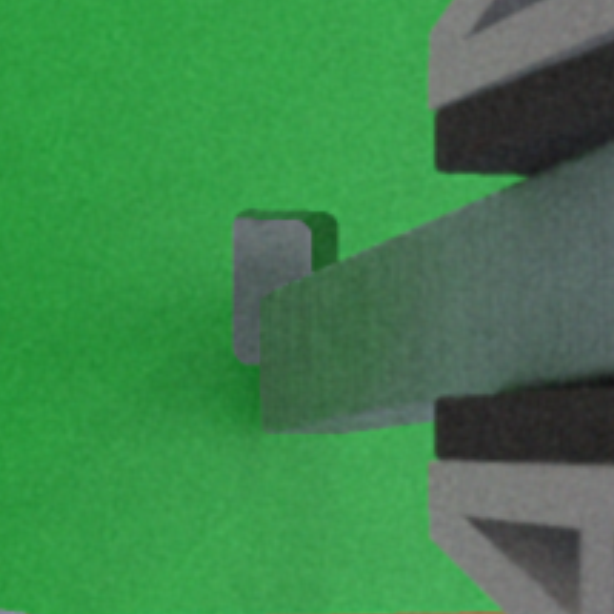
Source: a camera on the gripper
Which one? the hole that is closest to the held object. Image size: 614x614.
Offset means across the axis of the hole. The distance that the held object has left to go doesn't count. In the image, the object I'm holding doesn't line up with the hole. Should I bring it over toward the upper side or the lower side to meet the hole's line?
upper
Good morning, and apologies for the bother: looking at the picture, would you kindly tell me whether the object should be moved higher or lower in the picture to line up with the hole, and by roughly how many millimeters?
Higher, by 4.3 mm
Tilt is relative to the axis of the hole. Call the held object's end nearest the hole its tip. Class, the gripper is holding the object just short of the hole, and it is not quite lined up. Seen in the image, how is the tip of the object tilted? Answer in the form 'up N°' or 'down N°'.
down 3°
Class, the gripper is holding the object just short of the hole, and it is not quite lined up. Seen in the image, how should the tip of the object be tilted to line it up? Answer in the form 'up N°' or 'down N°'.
up 3°
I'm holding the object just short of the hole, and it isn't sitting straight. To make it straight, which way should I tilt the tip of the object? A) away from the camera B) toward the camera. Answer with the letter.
B
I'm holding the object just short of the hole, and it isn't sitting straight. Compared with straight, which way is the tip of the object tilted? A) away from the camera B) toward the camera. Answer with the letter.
A
